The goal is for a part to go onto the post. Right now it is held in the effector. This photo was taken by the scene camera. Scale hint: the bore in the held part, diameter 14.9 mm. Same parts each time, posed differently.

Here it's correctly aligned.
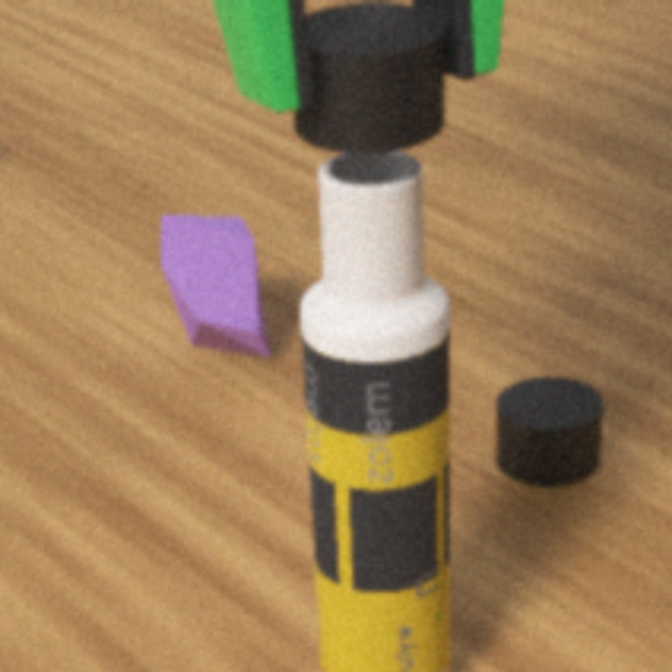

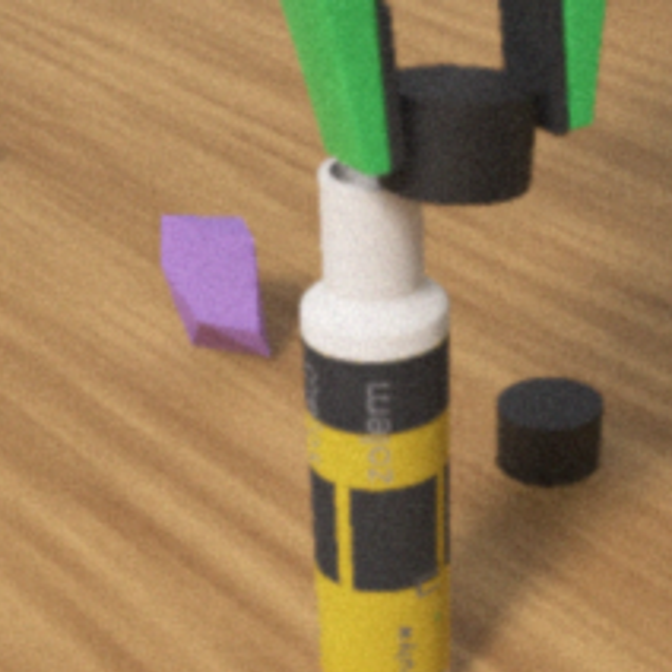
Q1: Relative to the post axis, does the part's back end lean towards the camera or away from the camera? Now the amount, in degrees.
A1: Away, 6.7°

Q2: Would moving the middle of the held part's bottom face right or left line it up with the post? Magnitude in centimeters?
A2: Left, 1.06 cm

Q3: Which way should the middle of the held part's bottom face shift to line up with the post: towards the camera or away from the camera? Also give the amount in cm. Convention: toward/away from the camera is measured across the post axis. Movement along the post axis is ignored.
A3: Away, 0.93 cm

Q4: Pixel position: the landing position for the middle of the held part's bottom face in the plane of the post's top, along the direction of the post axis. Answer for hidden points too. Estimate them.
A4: (453, 194)

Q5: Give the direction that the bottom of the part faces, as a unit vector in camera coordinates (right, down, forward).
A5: [-0.03, 0.83, 0.55]

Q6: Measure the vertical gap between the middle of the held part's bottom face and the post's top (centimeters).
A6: 0.14 cm

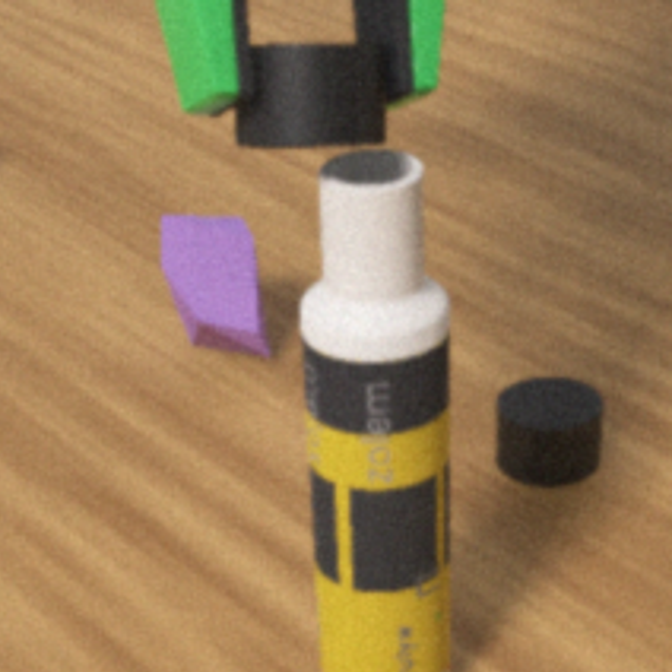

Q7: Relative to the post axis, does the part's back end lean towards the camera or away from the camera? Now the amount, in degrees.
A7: Away, 19.8°

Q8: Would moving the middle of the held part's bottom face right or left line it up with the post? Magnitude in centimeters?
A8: Right, 0.78 cm

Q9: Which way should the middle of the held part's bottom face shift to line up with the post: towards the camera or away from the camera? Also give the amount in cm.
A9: Towards, 0.01 cm

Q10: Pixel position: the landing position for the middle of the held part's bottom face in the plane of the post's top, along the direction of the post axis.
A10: (312, 170)

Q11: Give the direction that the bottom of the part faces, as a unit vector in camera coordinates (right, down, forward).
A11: [0.02, 0.94, 0.35]

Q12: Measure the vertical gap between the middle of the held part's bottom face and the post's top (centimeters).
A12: 0.34 cm

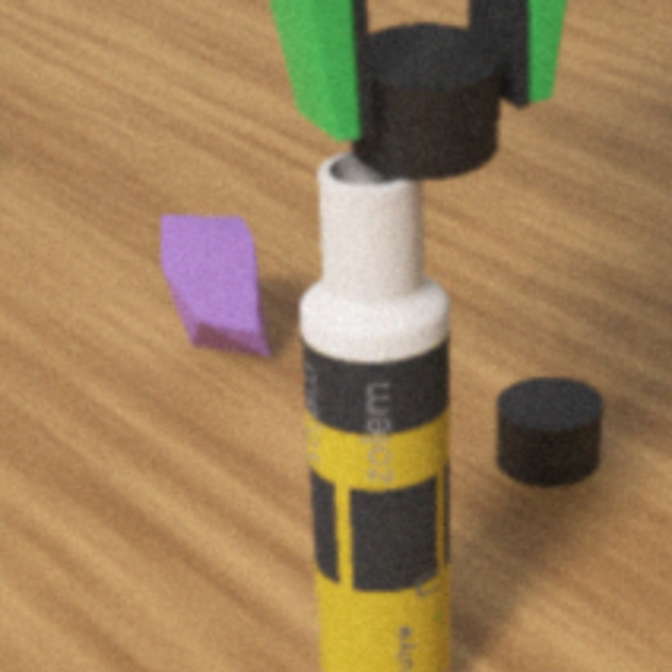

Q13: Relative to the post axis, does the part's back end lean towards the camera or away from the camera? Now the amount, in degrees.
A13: Towards, 5.1°

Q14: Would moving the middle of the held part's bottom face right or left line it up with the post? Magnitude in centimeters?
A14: Left, 0.71 cm

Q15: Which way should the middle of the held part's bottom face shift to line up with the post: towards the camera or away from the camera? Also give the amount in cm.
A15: Towards, 0.43 cm

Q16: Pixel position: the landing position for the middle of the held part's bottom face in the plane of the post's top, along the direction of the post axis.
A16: (424, 153)

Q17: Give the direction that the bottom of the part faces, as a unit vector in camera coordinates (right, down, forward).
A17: [0.02, 0.71, 0.71]

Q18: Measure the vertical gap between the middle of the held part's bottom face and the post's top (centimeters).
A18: 0.10 cm

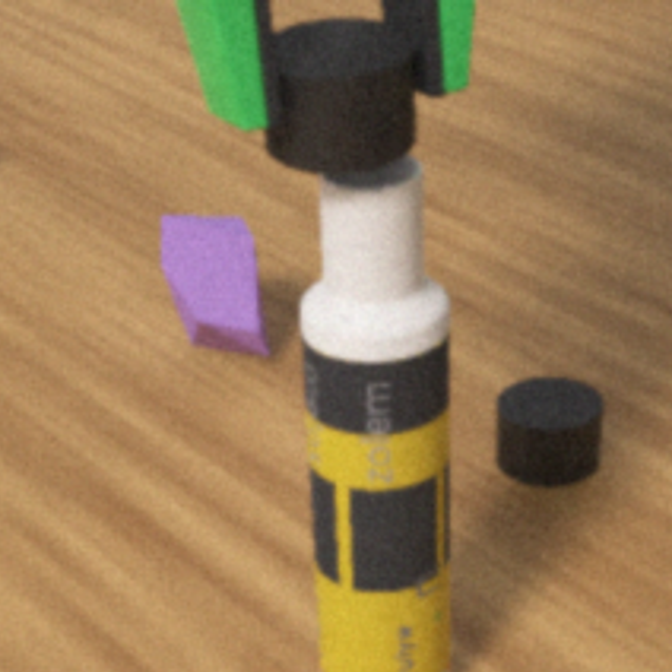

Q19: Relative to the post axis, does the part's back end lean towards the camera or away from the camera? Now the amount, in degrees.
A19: Towards, 2.3°

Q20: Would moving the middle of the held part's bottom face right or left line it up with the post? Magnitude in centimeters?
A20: Right, 0.38 cm

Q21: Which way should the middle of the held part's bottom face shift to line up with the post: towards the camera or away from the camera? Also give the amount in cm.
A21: Away, 0.19 cm

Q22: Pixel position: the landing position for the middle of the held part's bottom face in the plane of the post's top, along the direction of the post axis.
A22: (342, 175)

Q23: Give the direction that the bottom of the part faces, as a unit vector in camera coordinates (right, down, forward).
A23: [0.05, 0.74, 0.67]

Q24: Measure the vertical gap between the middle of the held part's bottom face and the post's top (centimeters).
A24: 0.44 cm

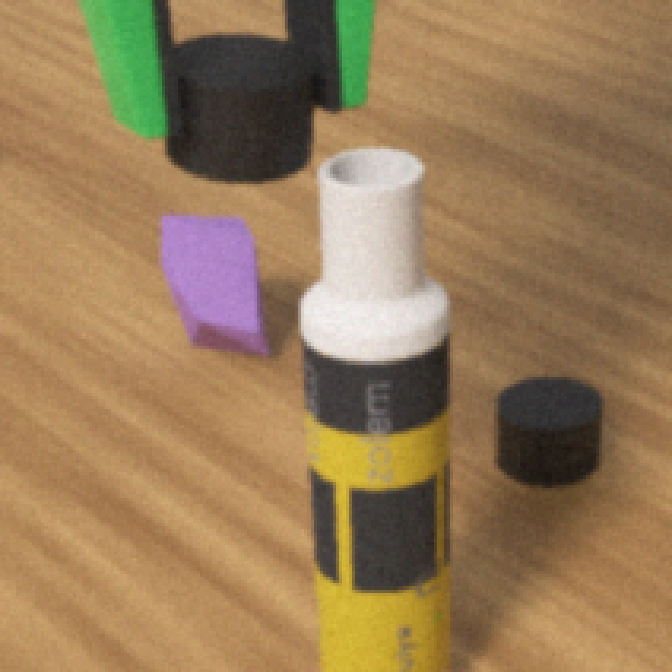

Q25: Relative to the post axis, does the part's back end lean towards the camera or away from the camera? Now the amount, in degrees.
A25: Towards, 0.9°

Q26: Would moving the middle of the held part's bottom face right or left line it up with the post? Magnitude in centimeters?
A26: Right, 1.75 cm

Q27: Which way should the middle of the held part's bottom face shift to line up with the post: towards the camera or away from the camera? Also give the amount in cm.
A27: Towards, 0.42 cm

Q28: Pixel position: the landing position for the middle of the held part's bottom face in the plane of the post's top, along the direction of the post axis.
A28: (239, 163)

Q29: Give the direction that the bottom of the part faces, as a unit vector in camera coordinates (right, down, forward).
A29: [-0.05, 0.76, 0.65]

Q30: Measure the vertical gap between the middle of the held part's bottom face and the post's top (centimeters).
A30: 0.13 cm

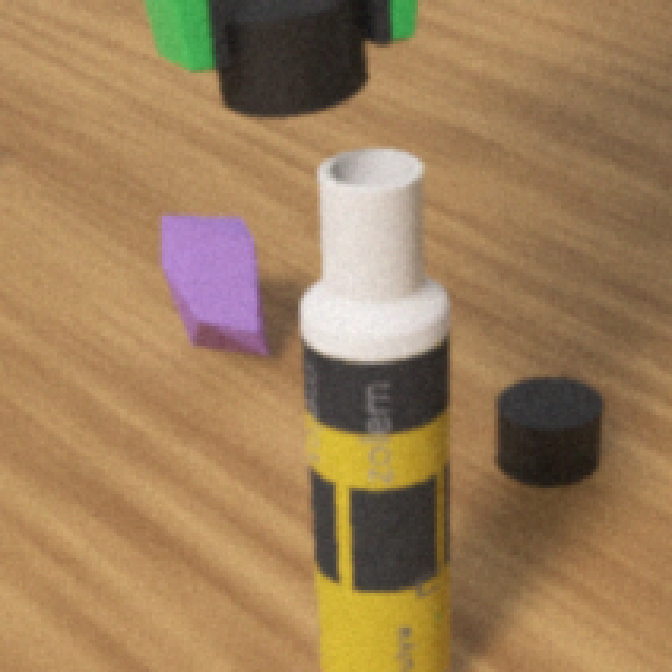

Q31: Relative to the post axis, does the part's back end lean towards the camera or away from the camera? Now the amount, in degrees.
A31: Towards, 1.5°

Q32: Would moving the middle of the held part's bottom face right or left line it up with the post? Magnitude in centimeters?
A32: Right, 0.96 cm

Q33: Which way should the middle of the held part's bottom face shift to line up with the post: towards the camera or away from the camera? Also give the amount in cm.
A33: Towards, 0.65 cm

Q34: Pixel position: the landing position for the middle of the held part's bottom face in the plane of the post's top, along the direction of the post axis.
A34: (298, 152)

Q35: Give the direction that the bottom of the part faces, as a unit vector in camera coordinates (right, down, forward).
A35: [0.13, 0.74, 0.66]

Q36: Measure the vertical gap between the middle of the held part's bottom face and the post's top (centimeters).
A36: 0.87 cm

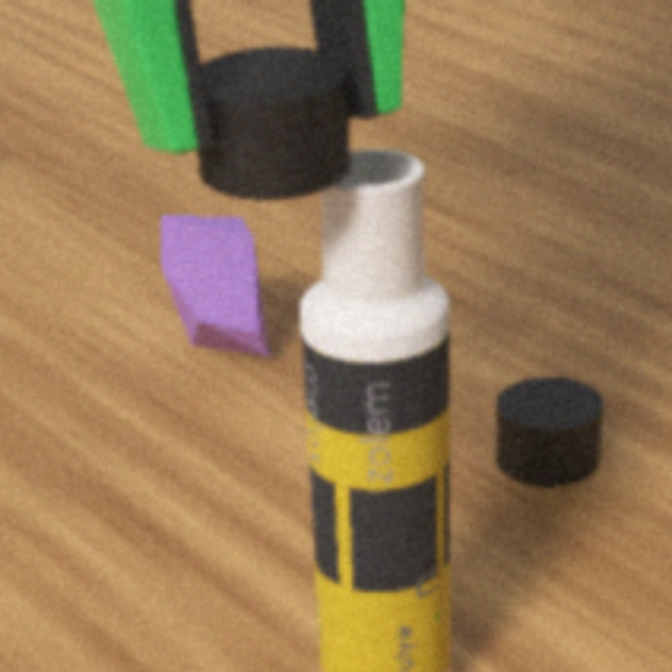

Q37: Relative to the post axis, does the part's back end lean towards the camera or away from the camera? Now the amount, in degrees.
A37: 0.0°

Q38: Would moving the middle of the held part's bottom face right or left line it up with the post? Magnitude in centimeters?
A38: Right, 1.25 cm

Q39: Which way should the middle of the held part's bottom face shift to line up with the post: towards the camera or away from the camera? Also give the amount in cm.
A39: Away, 0.53 cm

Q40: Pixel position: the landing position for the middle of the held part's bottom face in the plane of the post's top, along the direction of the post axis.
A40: (276, 189)

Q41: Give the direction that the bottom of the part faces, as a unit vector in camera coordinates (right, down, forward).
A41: [0.05, 0.77, 0.64]

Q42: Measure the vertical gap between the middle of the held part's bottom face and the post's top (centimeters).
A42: 0.26 cm
